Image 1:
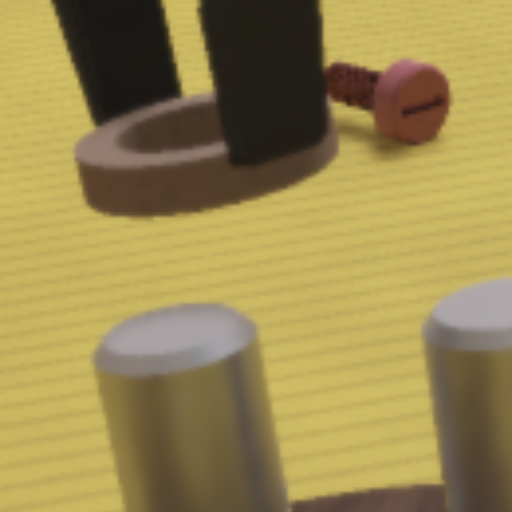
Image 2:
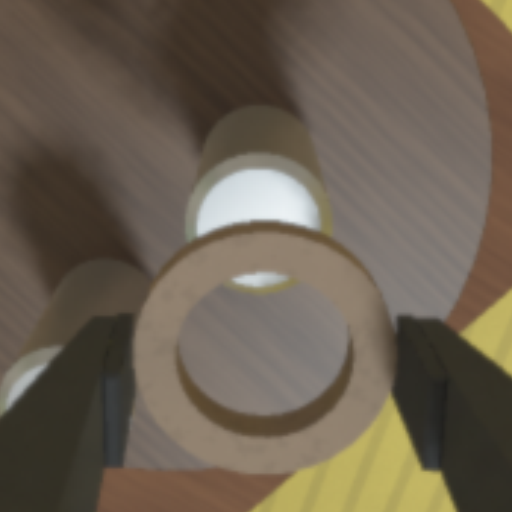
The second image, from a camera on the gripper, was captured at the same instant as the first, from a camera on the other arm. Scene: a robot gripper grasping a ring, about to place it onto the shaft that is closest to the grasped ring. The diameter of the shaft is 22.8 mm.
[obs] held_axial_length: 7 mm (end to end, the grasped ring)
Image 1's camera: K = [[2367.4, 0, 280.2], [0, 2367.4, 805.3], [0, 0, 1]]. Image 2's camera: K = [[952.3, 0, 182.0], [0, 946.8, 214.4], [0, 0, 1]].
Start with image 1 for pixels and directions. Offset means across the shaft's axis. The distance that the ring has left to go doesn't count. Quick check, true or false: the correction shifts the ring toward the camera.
True
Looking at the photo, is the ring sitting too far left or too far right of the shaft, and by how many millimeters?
Too far right, 9.2 mm
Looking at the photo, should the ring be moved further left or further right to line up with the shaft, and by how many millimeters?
Further left, 9.2 mm
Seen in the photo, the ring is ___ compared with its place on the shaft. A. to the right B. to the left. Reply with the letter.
A
